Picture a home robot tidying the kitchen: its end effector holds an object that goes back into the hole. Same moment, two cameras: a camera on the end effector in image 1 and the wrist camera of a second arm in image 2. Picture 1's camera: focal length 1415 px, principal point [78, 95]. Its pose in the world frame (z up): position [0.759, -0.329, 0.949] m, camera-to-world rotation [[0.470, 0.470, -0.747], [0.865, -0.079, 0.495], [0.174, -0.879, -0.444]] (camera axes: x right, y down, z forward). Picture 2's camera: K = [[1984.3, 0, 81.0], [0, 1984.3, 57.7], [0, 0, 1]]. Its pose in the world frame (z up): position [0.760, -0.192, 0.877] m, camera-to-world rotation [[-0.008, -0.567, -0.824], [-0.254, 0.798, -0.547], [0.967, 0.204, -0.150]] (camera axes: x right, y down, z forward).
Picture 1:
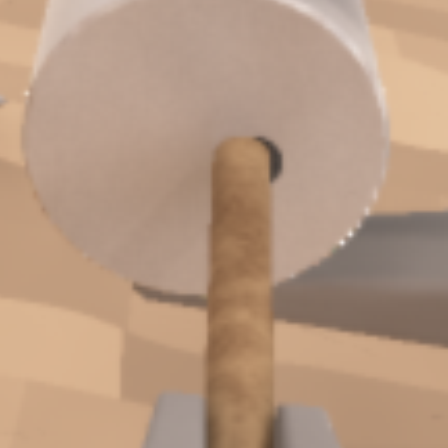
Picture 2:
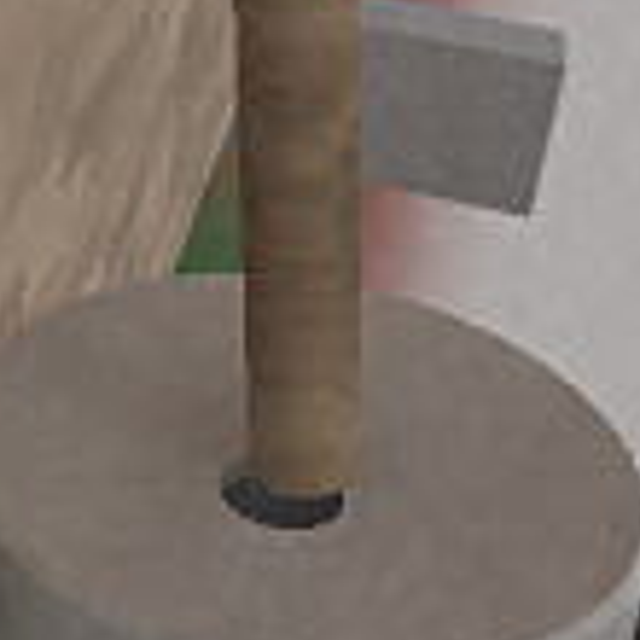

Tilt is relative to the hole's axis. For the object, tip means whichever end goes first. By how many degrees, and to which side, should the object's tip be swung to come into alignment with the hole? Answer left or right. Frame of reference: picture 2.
8 degrees, left

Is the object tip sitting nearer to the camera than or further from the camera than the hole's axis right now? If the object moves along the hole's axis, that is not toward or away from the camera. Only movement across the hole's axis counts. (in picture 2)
further

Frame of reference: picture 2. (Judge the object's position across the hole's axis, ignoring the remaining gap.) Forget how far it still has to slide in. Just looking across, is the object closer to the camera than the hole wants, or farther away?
farther away

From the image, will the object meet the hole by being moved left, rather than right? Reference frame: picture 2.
Yes
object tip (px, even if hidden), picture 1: [241, 155]
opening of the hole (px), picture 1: [250, 163]
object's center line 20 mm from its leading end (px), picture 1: [240, 284]
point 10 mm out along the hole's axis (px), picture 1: [253, 213]
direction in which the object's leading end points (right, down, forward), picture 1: [0.10, -0.60, 0.79]
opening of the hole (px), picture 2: [281, 491]
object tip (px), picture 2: [305, 474]
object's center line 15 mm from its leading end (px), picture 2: [300, 234]
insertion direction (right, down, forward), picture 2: [-0.08, 0.92, 0.39]
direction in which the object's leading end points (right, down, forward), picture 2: [0.06, 0.93, 0.37]
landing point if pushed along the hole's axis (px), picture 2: [304, 481]
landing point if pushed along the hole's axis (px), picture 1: [241, 152]

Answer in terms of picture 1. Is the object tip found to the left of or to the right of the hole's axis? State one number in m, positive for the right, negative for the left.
-0.0010
